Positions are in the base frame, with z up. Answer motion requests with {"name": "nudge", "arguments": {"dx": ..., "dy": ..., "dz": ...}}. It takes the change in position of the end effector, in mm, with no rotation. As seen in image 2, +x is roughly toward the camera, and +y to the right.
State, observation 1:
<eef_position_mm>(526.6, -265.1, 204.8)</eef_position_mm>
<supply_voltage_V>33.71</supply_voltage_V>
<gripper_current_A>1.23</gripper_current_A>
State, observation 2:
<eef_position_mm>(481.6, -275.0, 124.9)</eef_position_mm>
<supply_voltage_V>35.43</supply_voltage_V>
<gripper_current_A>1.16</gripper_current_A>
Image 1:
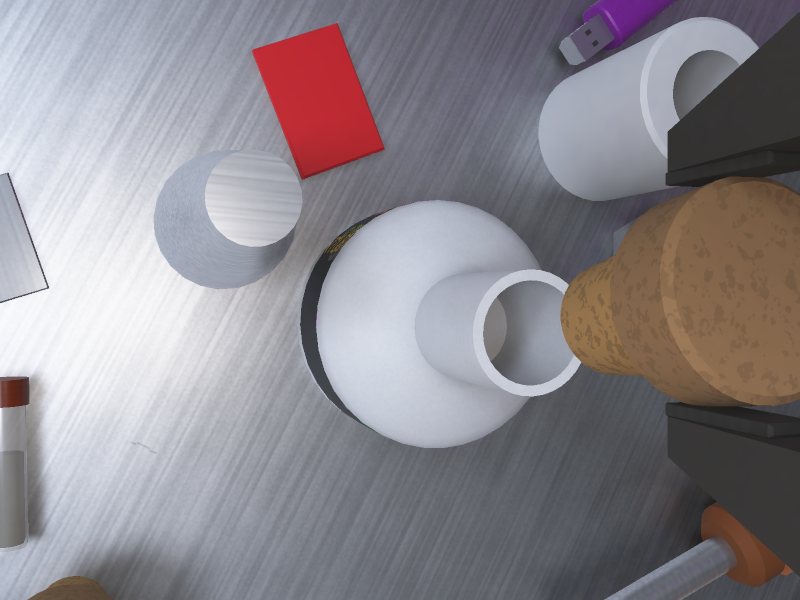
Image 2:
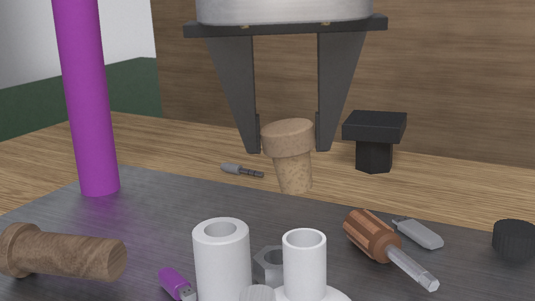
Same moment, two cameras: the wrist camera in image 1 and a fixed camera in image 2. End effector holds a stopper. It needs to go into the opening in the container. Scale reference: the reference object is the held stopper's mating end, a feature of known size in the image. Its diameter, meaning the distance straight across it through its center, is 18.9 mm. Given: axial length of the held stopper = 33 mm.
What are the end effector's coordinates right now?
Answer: (481.6, -275.0, 124.9)
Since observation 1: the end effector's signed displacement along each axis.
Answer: (-45.0, -9.9, -79.9)
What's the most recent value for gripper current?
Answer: 1.16 A
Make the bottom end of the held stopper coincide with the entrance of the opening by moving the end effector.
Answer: {"name": "nudge", "arguments": {"dx": -2.2, "dy": 3.2, "dz": -30.1}}
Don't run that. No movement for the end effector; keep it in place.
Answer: {"name": "nudge", "arguments": {"dx": 0.0, "dy": 0.0, "dz": 0.0}}
